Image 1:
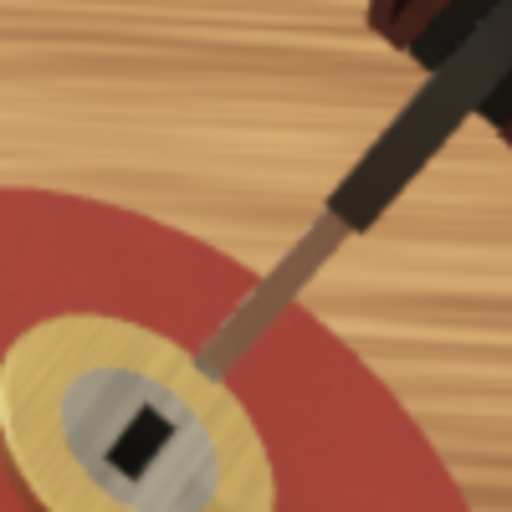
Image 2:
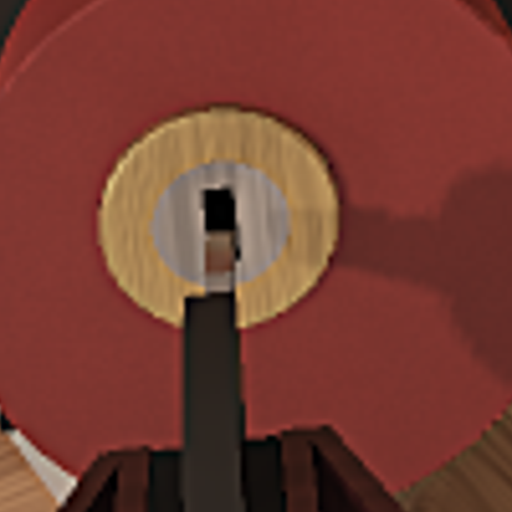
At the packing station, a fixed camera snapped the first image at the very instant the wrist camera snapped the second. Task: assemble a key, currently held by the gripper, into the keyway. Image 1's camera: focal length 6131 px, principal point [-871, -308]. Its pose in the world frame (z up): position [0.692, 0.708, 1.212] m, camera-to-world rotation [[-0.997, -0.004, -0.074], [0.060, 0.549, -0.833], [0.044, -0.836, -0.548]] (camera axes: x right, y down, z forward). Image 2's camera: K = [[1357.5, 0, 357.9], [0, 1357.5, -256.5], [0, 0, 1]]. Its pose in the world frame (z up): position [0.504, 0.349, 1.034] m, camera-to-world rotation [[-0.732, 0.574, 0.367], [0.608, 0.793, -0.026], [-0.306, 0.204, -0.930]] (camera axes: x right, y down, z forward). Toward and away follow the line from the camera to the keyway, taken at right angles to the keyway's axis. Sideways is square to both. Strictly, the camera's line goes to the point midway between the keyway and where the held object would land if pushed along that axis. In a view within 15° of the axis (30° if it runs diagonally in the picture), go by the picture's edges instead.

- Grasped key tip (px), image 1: [208, 367]
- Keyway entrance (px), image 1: [140, 442]
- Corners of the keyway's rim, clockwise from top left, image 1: [145, 401], [177, 428], [134, 484], [102, 457]
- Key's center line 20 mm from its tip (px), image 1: [358, 197]
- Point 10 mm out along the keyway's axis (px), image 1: [210, 366]
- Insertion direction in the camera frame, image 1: [-0.39, 0.63, 0.67]
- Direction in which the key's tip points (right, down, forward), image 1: [-0.41, 0.66, 0.63]
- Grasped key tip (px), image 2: [220, 243]
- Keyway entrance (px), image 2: [221, 224]
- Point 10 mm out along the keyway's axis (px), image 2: [223, 285]
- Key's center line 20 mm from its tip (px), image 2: [220, 376]
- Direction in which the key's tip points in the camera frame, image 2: [-0.10, -0.13, 0.99]
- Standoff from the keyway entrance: 7.5 mm
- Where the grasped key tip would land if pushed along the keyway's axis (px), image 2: [219, 200]
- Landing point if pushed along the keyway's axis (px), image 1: [154, 424]
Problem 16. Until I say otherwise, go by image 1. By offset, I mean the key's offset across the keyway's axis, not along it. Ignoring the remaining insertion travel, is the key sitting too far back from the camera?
Yes.
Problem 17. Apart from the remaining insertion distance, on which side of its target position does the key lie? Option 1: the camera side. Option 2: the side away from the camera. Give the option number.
2
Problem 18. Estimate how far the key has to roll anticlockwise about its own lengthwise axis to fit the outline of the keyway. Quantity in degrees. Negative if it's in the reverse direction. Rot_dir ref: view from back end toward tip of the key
+2
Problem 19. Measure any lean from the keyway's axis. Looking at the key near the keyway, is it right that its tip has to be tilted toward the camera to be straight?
No
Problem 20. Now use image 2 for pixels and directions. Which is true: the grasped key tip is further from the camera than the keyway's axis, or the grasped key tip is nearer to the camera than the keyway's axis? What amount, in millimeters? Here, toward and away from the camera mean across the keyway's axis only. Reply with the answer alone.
2.5 mm nearer
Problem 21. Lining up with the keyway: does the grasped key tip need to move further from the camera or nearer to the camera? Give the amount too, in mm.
2.5 mm further
